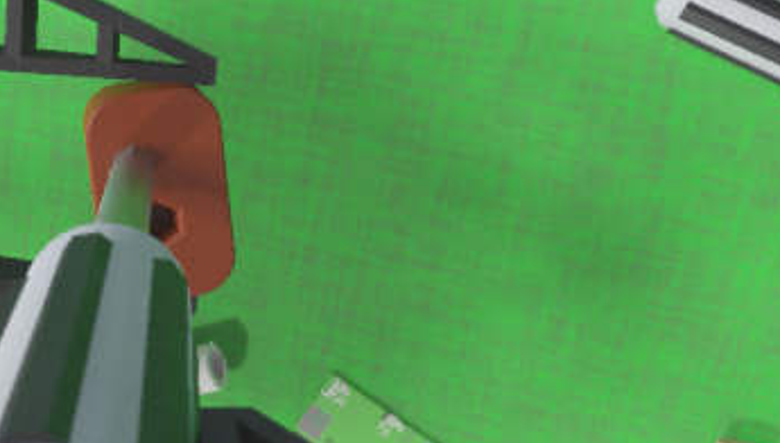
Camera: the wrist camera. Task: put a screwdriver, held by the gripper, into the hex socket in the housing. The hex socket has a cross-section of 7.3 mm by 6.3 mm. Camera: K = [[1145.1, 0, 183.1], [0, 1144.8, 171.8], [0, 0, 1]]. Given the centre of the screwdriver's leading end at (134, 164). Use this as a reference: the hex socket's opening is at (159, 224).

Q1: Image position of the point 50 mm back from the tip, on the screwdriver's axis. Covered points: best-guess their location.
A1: (117, 248)
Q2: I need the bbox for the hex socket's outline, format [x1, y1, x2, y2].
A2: [139, 204, 179, 245]
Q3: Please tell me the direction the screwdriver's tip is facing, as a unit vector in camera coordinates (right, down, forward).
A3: [0.00, -0.21, 0.98]
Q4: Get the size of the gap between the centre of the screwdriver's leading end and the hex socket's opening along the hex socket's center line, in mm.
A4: 0 mm
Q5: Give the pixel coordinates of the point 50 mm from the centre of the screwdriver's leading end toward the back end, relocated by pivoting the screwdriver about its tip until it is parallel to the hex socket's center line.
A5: (166, 243)
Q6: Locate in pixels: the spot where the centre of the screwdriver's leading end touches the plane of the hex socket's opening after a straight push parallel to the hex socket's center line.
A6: (134, 163)
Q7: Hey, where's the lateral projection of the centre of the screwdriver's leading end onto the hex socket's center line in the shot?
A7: (160, 225)
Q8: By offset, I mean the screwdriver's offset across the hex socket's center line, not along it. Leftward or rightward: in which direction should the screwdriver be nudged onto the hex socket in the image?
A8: Rightward
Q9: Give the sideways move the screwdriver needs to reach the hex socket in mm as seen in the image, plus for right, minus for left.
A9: +4 mm
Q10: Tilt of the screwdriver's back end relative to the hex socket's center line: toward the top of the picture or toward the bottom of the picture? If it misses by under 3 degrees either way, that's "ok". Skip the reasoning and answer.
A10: ok
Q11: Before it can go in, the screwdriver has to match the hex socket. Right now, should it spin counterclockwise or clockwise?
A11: counterclockwise
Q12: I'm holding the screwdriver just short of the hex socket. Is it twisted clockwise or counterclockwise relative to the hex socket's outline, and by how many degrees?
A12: Clockwise, 6 degrees.
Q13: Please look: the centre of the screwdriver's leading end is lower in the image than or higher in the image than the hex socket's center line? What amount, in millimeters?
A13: higher, 10 mm
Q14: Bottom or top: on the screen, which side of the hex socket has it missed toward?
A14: top
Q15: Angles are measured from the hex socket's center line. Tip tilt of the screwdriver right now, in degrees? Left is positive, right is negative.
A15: -7°
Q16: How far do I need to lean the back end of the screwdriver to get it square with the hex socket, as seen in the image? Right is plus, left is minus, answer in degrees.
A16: 7°
